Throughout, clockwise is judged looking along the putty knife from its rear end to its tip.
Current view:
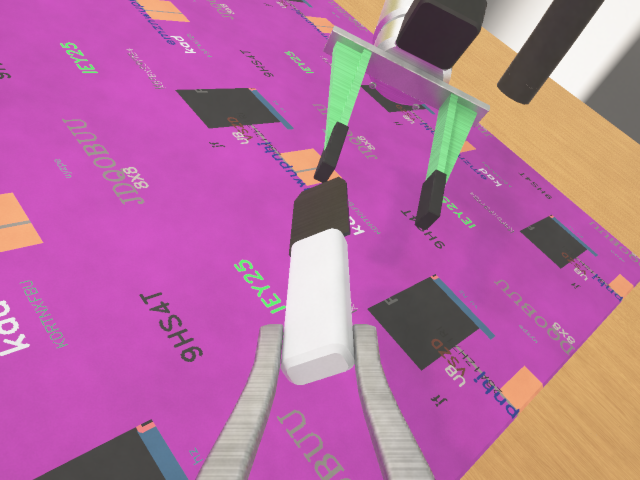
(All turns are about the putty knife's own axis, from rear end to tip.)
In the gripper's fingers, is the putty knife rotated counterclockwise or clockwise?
counterclockwise

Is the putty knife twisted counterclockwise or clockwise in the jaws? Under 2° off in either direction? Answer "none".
counterclockwise
